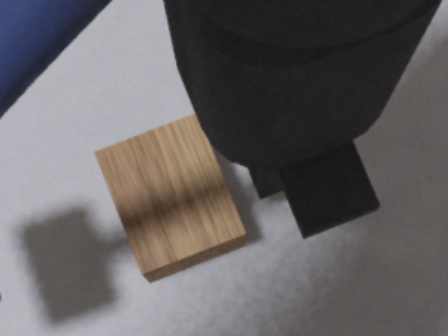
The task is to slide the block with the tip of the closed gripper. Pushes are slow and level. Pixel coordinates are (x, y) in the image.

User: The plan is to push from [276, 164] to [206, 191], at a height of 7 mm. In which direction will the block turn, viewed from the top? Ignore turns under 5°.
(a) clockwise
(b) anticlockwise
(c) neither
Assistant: c
